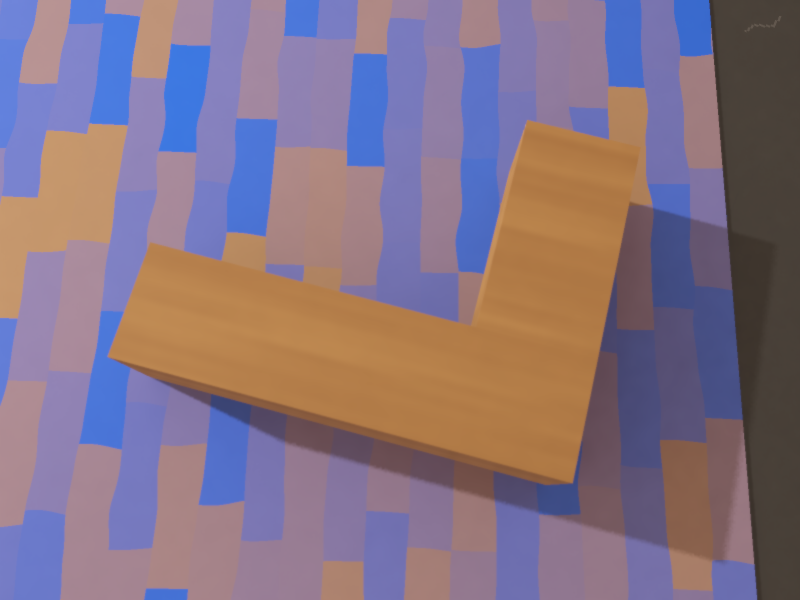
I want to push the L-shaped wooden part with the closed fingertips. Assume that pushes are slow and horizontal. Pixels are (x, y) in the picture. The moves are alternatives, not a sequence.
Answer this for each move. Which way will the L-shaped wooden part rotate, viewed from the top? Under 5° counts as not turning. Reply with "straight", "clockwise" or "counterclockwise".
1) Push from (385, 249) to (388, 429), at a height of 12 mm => counterclockwise
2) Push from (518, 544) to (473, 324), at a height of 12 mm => counterclockwise
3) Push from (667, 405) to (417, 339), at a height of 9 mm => straight
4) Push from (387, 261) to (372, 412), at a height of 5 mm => counterclockwise
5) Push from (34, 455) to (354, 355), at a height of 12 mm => clockwise
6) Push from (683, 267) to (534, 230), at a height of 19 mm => counterclockwise
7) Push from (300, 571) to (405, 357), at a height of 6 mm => straight
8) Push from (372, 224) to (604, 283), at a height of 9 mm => clockwise
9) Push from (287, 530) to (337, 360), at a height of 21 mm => clockwise
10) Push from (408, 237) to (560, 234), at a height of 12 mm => clockwise
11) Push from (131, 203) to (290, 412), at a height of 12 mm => counterclockwise
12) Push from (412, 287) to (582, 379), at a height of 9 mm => clockwise
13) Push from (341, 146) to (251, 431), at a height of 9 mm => counterclockwise
